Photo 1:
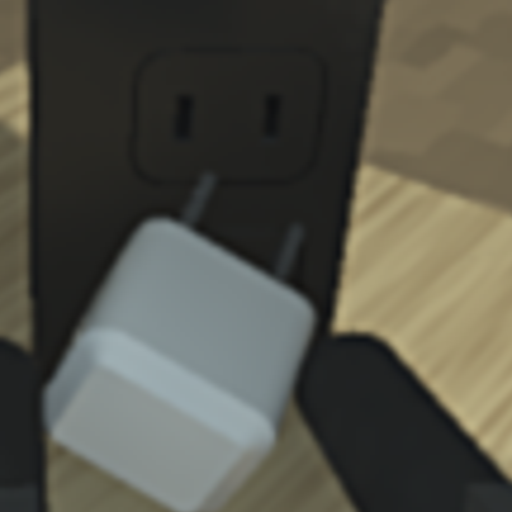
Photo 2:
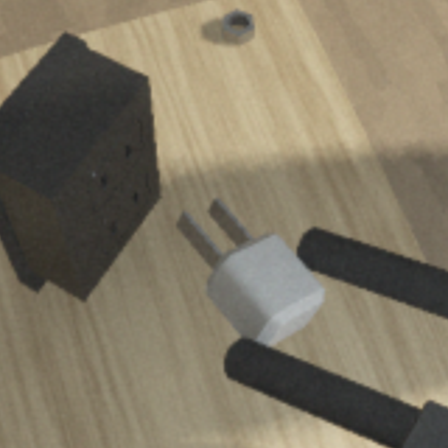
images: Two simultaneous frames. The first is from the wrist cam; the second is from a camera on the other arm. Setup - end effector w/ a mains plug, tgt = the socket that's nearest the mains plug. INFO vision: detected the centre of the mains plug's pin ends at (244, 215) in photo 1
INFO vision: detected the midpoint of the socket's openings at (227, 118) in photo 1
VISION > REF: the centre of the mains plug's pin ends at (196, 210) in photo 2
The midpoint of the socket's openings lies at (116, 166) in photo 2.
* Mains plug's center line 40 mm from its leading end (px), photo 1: (156, 416)
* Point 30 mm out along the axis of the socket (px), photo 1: (254, 232)
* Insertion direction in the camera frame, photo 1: [0.00, -0.63, 0.78]
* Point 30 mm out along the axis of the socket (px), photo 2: (201, 211)
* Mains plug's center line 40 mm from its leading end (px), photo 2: (284, 314)
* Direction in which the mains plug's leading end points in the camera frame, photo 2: [-0.61, -0.75, 0.25]
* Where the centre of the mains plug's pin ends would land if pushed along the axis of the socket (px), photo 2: (113, 165)
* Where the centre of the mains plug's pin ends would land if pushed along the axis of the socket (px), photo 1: (219, 106)

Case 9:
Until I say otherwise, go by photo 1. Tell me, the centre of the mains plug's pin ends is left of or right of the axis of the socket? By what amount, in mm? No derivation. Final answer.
Left, 0.8 mm

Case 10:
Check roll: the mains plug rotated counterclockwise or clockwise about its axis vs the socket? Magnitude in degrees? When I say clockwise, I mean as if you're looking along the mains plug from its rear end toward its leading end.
Clockwise, 24°

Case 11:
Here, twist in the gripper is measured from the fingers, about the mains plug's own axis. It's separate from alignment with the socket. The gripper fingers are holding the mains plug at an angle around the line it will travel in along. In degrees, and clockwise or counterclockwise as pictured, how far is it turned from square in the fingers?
24 degrees, clockwise

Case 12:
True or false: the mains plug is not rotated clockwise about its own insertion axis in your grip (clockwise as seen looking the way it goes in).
False

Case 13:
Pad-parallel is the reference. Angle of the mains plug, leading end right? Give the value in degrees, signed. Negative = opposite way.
+20

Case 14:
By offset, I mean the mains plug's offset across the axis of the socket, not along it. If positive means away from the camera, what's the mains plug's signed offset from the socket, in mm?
-2.4 mm

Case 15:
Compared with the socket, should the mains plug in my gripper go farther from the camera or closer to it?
It should go farther from the camera.

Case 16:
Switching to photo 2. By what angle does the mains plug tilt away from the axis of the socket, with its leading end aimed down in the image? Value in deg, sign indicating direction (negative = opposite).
-19

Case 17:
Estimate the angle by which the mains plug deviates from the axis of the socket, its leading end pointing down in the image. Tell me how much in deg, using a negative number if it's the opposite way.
-19
